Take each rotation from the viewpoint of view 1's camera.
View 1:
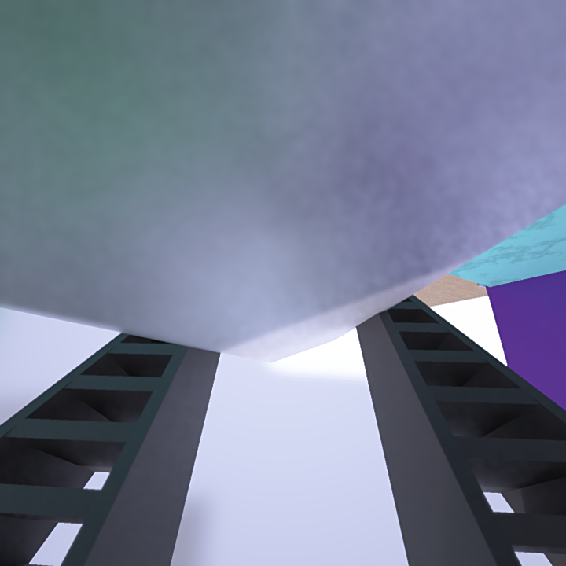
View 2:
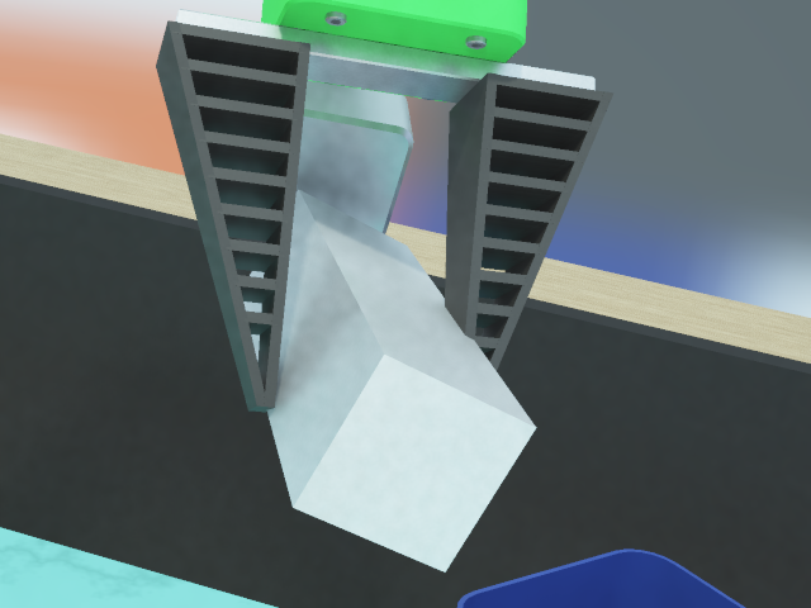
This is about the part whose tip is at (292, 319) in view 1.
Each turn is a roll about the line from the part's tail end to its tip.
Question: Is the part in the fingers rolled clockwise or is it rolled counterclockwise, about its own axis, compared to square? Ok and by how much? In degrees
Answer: 20° counterclockwise
